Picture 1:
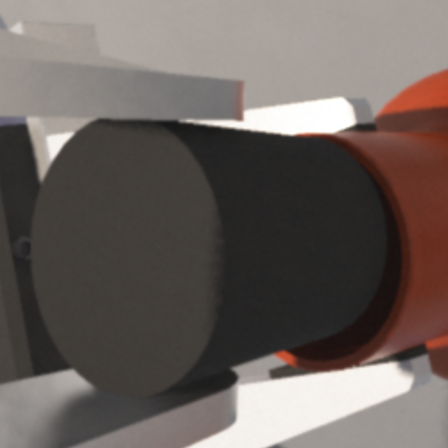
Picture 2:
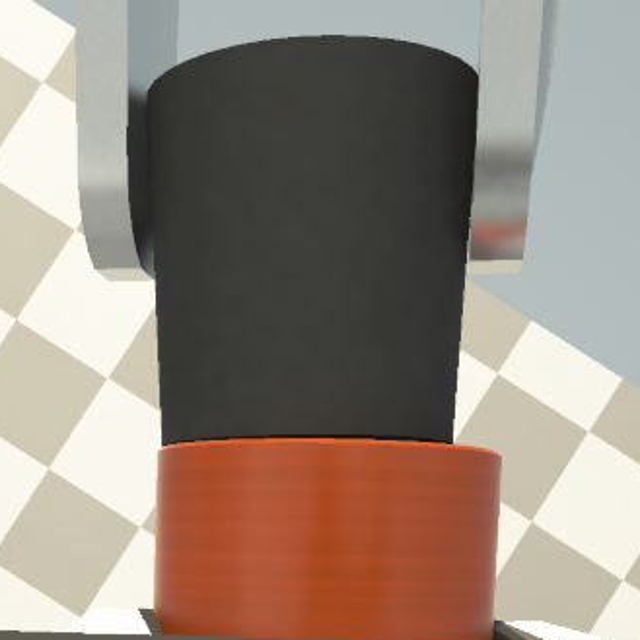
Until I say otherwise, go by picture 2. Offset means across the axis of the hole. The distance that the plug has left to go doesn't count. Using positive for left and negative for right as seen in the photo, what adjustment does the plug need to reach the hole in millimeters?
-2.2 mm
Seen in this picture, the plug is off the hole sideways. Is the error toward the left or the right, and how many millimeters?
Toward the left, 2.2 mm
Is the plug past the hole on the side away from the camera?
No
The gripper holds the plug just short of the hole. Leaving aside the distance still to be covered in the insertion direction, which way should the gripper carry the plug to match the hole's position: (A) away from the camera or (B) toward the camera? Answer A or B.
A
